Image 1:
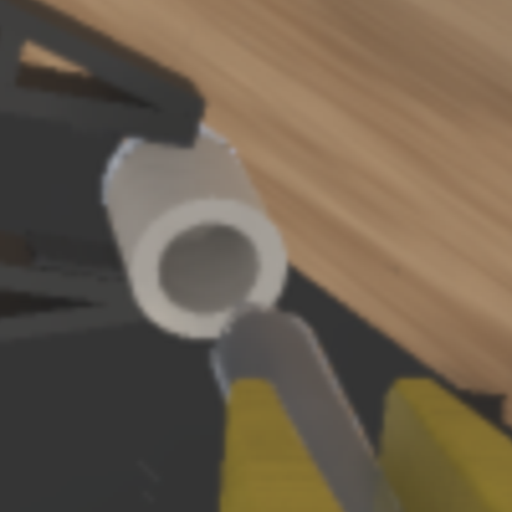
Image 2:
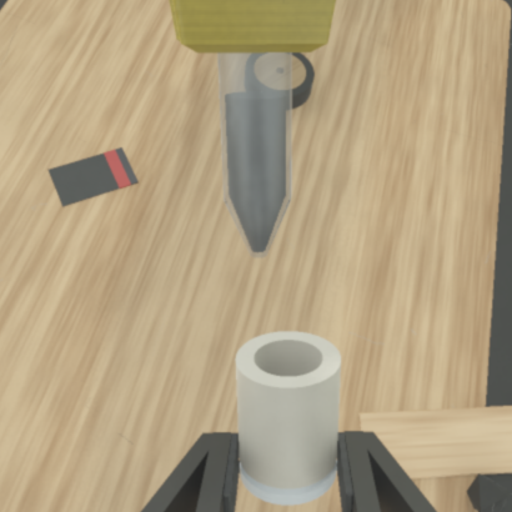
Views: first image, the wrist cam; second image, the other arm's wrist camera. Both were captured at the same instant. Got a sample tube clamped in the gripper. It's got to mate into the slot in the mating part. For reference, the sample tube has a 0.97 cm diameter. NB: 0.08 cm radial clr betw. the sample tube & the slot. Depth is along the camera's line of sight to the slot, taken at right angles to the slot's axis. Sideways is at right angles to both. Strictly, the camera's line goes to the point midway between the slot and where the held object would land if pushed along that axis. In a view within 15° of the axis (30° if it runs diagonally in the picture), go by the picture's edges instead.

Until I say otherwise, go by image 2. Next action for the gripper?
Shift the sample tube 4 mm right and 1 mm farther from the camera. Then slide it straight in.
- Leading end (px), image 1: (244, 310)
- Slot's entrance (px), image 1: (208, 269)
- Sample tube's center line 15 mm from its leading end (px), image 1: (279, 389)
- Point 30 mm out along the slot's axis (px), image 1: (269, 413)
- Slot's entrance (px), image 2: (288, 357)
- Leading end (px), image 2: (258, 255)
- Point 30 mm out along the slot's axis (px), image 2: (288, 176)
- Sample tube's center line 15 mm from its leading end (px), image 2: (256, 155)
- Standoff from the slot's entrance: 18 mm
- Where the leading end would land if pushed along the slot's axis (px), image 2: (260, 361)
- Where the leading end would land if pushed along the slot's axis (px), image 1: (209, 231)
